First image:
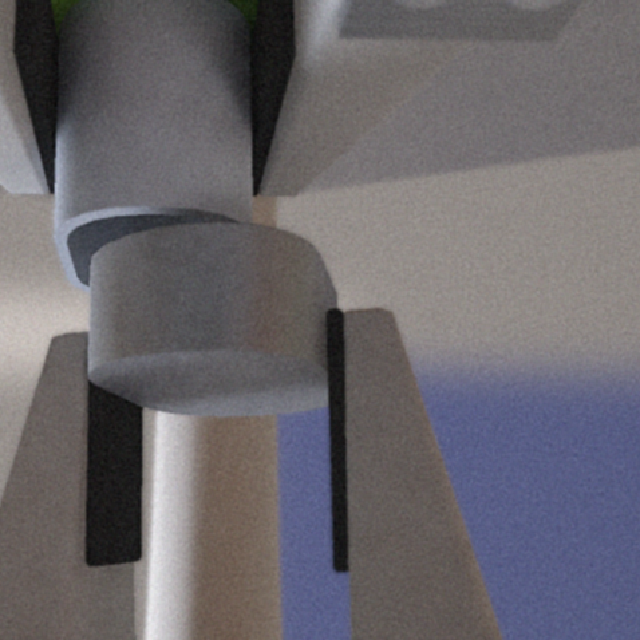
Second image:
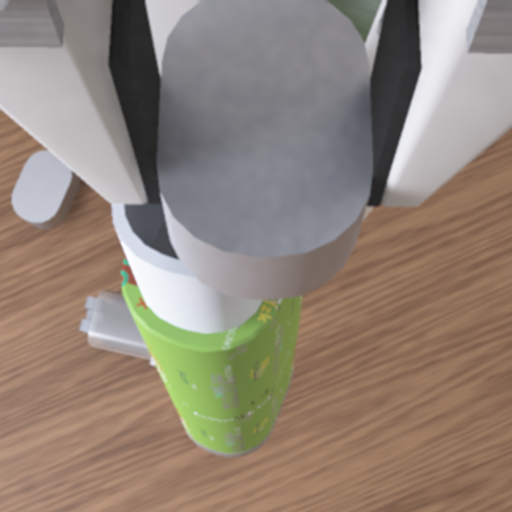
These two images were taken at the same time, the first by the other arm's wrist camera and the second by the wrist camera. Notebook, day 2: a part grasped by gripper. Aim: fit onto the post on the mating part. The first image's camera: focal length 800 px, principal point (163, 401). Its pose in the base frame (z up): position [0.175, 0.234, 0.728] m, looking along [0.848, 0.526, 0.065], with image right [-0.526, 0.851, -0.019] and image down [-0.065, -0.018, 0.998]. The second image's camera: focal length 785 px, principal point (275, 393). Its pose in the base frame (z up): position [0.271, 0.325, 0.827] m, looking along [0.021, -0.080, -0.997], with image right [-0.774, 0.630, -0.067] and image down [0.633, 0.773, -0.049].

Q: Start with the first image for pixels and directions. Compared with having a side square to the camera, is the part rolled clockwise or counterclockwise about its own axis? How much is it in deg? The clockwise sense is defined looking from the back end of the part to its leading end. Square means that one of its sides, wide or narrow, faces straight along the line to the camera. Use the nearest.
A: Counterclockwise, 15 deg
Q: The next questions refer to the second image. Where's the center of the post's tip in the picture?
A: (209, 164)
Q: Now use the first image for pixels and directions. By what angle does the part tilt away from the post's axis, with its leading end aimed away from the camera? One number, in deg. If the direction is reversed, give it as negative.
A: 2
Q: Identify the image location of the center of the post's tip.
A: (153, 261)
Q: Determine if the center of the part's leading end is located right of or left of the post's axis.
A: Right
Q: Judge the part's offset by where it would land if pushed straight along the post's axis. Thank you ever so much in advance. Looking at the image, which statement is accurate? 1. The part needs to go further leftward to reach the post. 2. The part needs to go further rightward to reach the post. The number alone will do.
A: 1
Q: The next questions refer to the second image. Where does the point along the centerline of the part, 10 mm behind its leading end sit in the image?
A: (265, 129)
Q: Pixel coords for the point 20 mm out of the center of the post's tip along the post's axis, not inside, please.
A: (198, 74)
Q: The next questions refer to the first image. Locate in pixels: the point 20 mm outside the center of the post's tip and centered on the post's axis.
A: (152, 424)
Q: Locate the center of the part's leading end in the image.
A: (221, 284)
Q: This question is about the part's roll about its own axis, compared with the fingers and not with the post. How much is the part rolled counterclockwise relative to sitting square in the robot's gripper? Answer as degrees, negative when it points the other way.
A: 0
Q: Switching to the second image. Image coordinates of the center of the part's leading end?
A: (263, 172)
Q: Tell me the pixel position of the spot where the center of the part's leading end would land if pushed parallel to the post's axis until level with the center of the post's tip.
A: (263, 182)
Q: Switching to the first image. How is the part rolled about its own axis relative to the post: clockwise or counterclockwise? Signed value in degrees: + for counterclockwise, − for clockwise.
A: 20
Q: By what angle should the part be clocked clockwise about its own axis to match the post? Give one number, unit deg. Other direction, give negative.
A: 20
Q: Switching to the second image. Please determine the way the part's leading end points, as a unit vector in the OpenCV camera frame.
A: [-0.03, 0.28, 0.96]
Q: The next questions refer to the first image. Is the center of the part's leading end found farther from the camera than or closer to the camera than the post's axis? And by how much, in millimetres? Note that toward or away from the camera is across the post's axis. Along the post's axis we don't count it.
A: 0 mm
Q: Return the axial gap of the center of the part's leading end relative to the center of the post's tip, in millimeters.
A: 3 mm
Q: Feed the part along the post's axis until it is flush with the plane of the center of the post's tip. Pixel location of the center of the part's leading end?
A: (221, 262)
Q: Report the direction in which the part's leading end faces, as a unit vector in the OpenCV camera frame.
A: [0.00, -0.98, 0.18]
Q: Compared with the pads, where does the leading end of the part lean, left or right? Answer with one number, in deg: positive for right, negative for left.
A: -1
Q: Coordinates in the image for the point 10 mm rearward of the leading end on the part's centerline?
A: (222, 364)
